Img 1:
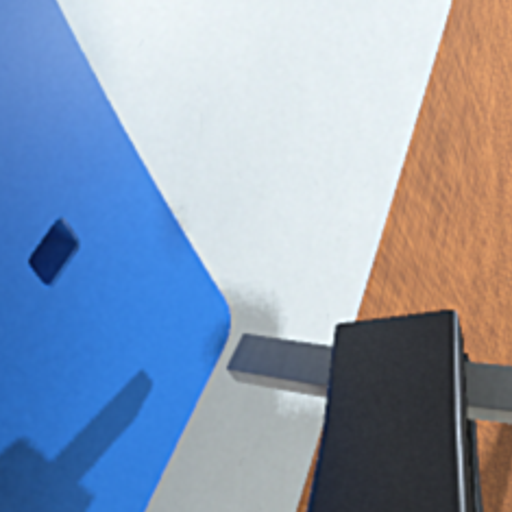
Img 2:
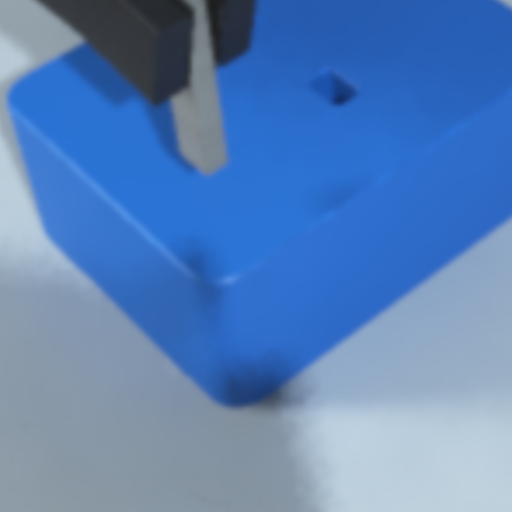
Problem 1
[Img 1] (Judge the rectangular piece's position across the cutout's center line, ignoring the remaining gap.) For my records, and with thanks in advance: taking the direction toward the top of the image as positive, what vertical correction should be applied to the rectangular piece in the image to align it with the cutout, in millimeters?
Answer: +12.5 mm

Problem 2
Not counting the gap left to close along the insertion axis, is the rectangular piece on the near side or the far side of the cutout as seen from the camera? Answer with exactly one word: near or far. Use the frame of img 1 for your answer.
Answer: far

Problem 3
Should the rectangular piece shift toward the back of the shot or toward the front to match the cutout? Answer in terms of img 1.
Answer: Toward the front
